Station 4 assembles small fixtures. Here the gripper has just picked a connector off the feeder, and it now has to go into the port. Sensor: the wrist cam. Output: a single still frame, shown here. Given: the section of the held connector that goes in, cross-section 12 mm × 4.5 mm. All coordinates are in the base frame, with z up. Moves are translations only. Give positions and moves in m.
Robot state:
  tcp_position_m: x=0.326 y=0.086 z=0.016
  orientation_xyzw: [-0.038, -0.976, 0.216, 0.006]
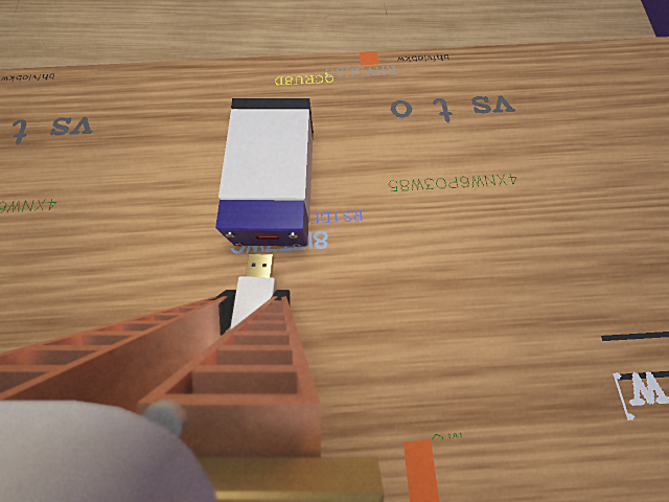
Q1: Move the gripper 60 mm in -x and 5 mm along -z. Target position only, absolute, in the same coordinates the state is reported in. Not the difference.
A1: x=0.266 y=0.086 z=0.011
